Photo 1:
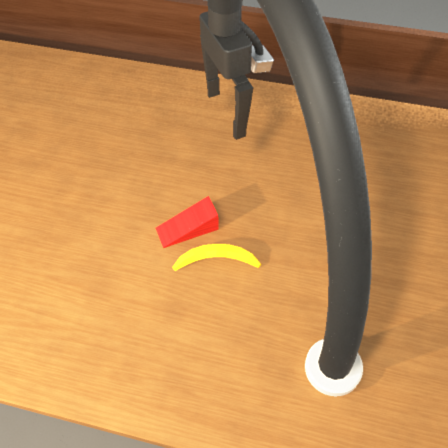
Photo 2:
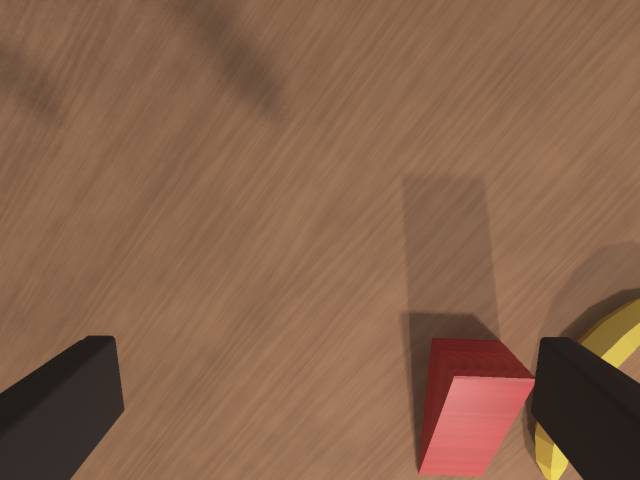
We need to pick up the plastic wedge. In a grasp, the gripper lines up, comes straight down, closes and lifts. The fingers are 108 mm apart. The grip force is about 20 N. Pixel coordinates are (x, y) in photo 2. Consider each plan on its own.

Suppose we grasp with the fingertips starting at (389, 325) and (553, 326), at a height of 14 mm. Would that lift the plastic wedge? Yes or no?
No

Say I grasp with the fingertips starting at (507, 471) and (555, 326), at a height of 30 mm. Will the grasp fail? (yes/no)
yes

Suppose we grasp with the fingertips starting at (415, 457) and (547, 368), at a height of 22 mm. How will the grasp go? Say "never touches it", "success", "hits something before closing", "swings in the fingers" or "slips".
slips

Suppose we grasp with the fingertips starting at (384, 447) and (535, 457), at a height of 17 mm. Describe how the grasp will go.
A finger hits the banana on the way in.
